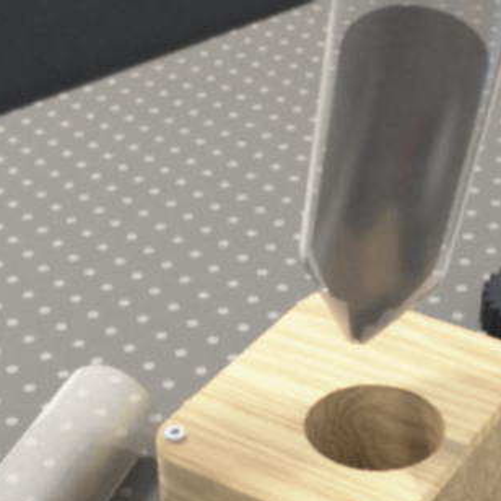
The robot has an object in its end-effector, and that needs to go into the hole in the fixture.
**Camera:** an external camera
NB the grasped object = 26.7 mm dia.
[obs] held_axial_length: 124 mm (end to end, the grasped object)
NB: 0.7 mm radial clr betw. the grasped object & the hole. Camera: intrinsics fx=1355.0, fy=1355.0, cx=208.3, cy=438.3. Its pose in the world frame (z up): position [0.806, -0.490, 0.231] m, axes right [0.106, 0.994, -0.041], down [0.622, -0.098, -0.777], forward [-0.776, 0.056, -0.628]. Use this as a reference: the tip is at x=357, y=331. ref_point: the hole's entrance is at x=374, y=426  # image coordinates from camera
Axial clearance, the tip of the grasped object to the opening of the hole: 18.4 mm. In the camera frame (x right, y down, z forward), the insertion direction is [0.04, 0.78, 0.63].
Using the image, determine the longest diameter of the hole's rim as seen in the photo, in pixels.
142 px

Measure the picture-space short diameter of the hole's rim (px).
87 px

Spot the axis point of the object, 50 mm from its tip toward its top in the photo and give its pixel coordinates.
x=395, y=146

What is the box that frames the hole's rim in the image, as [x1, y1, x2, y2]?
[304, 384, 445, 471]

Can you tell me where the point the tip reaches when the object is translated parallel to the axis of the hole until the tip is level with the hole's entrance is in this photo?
x=355, y=406

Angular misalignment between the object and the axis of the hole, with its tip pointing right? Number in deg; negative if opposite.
-6

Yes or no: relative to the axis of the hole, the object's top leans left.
no

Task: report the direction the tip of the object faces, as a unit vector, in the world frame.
[-0.33, -0.03, -0.94]

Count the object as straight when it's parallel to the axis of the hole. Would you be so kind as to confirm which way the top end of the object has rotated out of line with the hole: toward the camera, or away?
Toward

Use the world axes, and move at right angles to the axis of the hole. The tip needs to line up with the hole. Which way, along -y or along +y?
+y

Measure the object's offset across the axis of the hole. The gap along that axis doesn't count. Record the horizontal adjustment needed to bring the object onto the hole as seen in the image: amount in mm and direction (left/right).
3.9 mm right

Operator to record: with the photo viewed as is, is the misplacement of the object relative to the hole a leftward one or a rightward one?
Leftward

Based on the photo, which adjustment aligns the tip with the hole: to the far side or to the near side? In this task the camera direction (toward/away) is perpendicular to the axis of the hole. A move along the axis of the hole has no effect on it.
near side

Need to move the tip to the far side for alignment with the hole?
no

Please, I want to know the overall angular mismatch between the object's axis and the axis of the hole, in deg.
19 degrees
